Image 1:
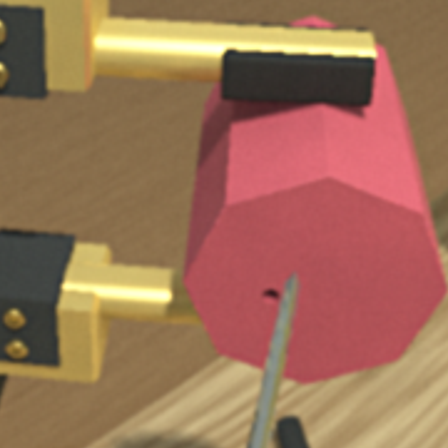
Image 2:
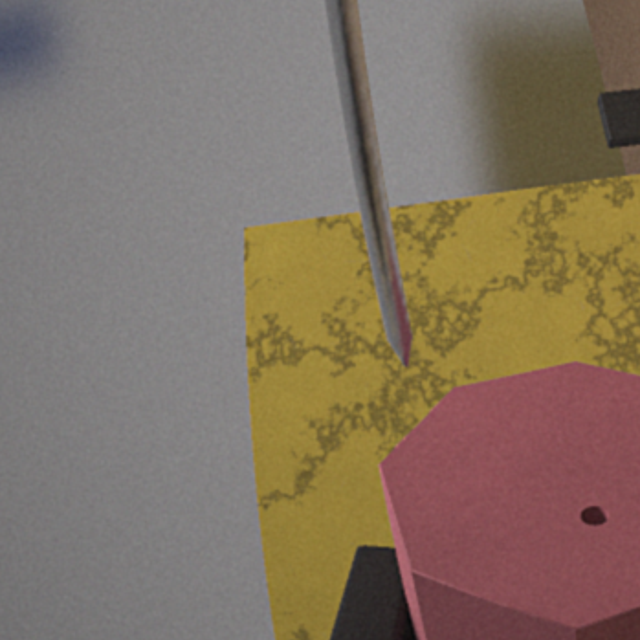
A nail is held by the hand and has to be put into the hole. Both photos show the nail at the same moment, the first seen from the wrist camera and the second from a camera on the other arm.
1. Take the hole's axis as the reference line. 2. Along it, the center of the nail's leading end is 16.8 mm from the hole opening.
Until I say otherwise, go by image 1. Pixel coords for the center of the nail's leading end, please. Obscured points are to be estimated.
(295,272)
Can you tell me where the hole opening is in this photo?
(271,296)
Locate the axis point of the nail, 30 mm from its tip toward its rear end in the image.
(264,412)
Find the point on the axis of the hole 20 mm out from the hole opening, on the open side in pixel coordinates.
(270,378)
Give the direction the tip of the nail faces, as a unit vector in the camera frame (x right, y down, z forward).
[0.17, -0.30, 0.94]
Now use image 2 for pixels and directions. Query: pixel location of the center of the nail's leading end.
(406,365)
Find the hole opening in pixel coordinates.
(594,515)
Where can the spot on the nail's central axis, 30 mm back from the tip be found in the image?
(348,52)
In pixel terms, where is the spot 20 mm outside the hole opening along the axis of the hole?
(597,352)
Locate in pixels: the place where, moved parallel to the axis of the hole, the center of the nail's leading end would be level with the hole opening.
(425,496)
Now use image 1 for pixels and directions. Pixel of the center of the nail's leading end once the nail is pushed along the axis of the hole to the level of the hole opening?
(293,207)
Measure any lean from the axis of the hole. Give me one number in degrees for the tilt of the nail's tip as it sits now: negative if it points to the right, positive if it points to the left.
-8°
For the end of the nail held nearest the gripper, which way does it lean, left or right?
left
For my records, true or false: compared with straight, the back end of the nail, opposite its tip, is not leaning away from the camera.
True
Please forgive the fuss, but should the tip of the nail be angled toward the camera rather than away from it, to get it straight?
Yes
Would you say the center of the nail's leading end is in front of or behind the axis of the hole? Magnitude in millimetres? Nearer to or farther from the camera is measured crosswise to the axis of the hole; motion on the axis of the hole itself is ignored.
in front, 17 mm
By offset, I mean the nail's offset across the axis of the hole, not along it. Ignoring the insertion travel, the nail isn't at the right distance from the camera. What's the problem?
It's too close to the camera.
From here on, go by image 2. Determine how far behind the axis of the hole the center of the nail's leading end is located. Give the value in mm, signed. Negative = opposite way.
+4
